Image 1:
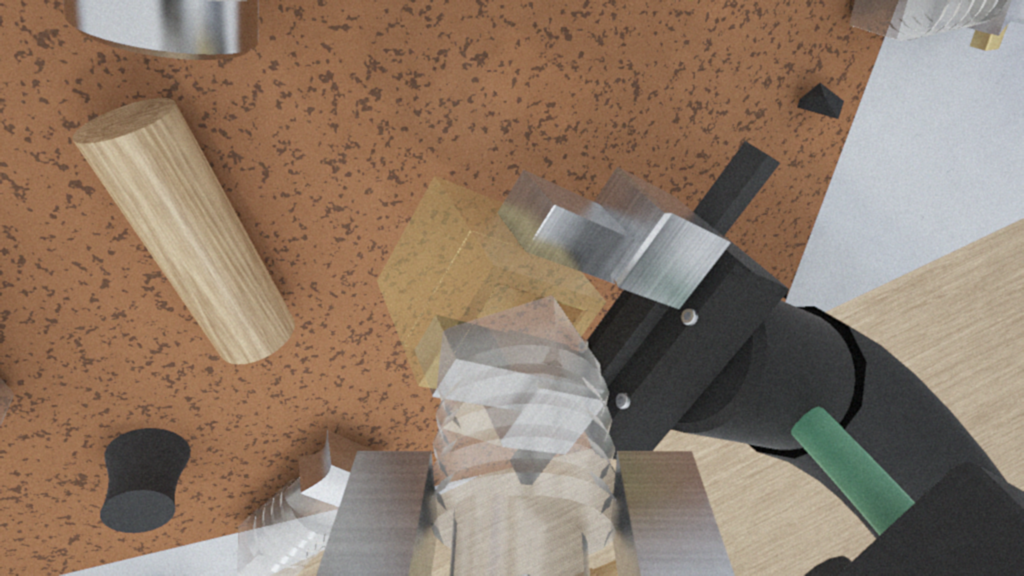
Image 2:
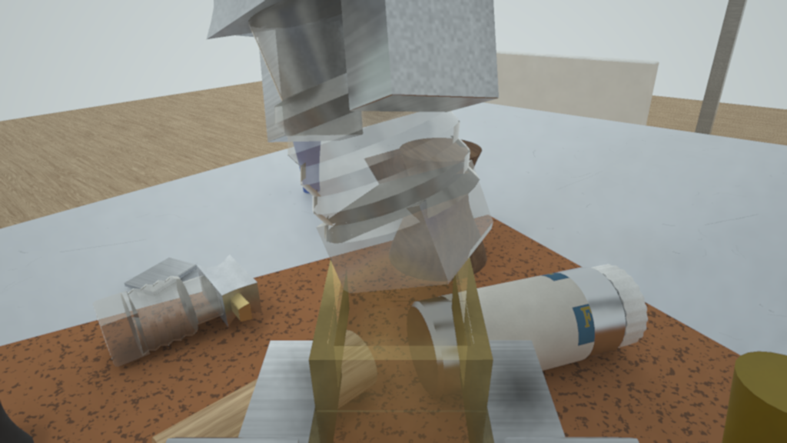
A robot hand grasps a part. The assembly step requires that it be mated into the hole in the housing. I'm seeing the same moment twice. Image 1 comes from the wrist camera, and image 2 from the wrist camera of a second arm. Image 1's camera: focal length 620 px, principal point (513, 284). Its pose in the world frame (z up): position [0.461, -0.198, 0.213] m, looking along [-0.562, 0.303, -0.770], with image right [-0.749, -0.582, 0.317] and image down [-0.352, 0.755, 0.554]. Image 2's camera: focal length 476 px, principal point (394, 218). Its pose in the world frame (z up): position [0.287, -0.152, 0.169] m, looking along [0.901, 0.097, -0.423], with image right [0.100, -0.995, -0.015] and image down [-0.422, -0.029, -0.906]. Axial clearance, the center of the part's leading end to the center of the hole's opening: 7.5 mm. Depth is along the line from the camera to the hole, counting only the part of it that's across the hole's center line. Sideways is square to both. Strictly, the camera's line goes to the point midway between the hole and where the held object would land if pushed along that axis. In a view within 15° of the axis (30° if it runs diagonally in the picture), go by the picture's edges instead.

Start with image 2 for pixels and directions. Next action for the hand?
Tilt the part's tail end 21° right and 14° towards the camera, pivoting on its tip. Roll it 28° counterclockwise, as seen from its tail end. Shift the part 4.7 mm left and 4.6 mm towards the camera. Then push it straight in.

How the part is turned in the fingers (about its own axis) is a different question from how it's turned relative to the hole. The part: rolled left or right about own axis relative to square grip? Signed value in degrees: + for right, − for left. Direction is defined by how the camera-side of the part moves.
26
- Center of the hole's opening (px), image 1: (515, 342)
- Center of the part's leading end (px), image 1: (523, 344)
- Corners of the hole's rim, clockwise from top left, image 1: (499, 285), (584, 311), (528, 390), (442, 375)
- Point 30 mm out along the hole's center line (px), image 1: (572, 438)
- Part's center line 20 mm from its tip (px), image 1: (524, 425)
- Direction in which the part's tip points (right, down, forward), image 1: [0.01, -0.74, 0.67]
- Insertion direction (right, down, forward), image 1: [-0.38, -0.57, 0.73]
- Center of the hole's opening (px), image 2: (400, 300)
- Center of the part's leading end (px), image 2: (422, 260)
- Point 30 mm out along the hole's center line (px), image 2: (399, 174)
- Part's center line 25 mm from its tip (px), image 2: (380, 153)
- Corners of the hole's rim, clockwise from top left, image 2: (346, 265), (454, 265), (467, 343), (333, 343)
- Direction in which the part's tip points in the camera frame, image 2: [0.36, 0.90, 0.25]
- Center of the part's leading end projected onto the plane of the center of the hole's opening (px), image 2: (421, 287)
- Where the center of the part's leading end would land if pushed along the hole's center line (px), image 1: (510, 323)
